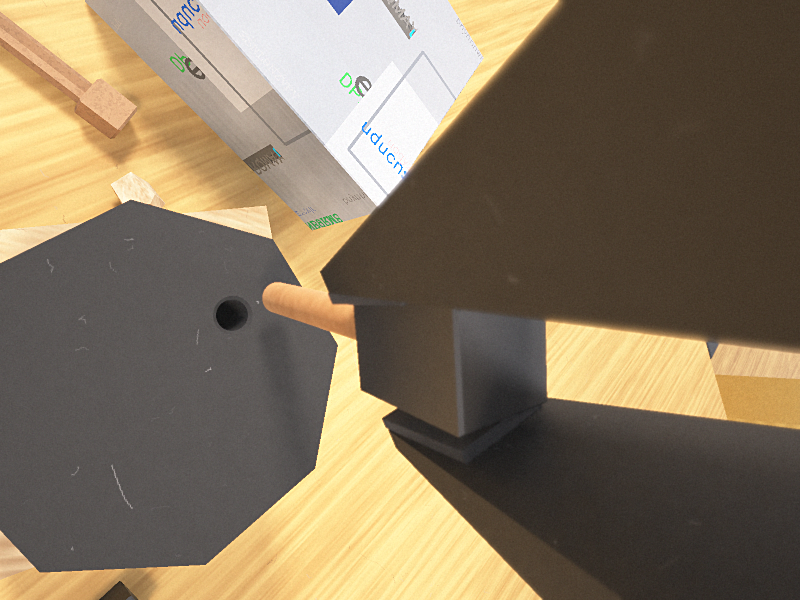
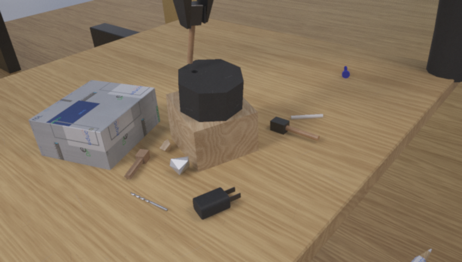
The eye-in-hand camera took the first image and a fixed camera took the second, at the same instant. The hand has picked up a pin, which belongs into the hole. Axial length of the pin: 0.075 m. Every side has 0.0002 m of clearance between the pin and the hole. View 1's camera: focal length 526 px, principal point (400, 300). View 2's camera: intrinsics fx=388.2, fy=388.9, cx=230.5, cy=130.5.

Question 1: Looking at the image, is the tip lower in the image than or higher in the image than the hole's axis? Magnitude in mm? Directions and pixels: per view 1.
higher, 4 mm
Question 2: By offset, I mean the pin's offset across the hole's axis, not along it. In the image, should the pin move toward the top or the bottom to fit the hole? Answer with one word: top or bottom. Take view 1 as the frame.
bottom
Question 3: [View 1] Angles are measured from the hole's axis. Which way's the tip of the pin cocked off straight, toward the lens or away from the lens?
Toward
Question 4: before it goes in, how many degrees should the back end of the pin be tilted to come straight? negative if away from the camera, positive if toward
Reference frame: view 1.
+3°
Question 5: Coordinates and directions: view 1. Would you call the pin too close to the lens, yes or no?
No
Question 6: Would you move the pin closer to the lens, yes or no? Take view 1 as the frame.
Yes
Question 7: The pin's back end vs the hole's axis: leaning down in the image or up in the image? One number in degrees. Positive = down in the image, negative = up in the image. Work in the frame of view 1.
7
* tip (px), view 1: (277, 297)
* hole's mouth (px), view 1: (233, 315)
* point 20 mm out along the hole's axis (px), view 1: (256, 315)
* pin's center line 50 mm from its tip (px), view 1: (394, 329)
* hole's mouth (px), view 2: (194, 71)
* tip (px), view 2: (189, 62)
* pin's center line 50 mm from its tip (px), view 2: (192, 24)
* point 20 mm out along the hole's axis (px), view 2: (194, 57)
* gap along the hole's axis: 9 mm
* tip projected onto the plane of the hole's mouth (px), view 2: (190, 68)
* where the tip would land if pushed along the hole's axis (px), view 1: (266, 298)
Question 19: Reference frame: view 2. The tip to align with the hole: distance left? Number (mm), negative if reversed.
-6
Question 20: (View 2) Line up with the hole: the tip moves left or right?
right
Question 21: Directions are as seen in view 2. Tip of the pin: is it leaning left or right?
Left.
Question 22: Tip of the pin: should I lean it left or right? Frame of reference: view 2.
Right.
